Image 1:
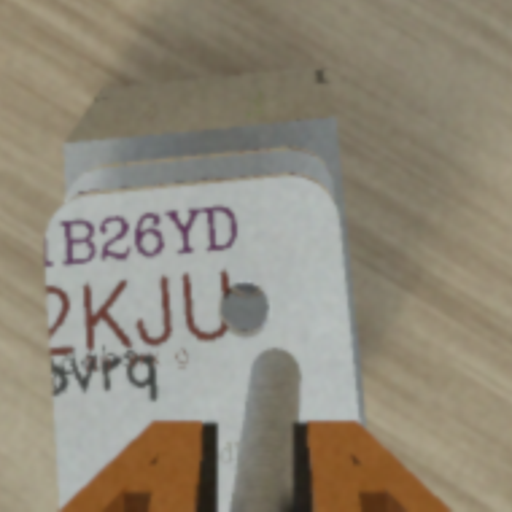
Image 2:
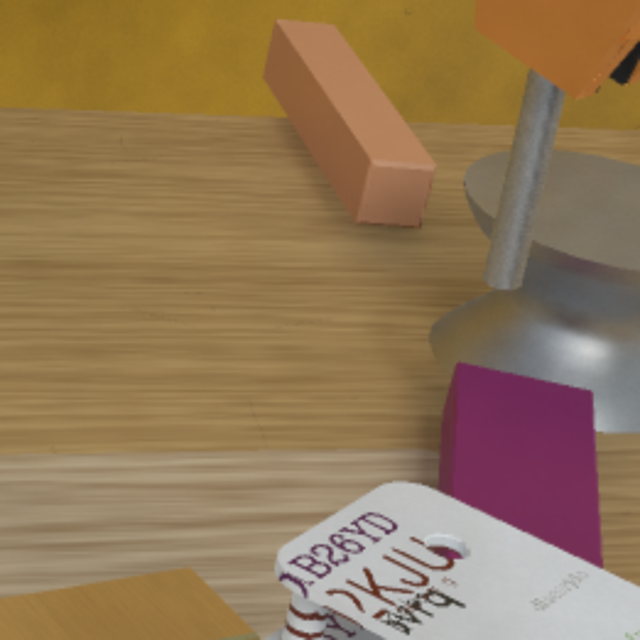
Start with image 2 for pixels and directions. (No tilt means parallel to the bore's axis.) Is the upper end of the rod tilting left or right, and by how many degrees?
Left, 2 degrees

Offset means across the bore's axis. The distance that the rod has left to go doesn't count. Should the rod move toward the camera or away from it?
toward

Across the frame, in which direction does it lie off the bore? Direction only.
left
